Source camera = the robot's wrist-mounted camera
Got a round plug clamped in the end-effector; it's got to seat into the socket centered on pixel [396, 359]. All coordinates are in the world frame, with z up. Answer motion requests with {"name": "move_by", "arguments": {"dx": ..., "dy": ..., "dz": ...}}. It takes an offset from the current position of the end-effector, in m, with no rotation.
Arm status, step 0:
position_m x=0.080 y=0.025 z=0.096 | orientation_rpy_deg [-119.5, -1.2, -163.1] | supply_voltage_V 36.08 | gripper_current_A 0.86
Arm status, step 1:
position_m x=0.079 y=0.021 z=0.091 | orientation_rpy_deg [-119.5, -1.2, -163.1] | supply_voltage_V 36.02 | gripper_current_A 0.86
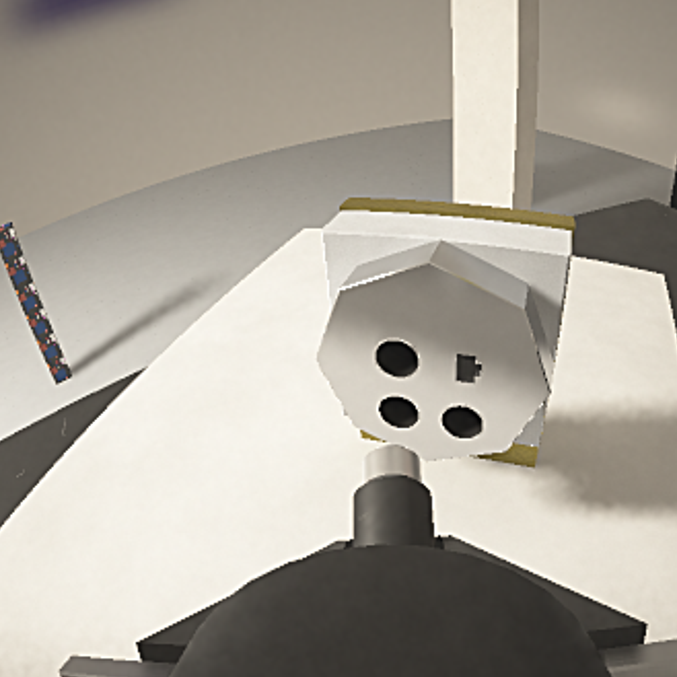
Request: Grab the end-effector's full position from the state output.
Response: x=0.079 y=0.021 z=0.091
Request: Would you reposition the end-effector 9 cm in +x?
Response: {"name": "move_by", "arguments": {"dx": 0.090, "dy": 0.000, "dz": 0.000}}
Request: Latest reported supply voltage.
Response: 36.02 V
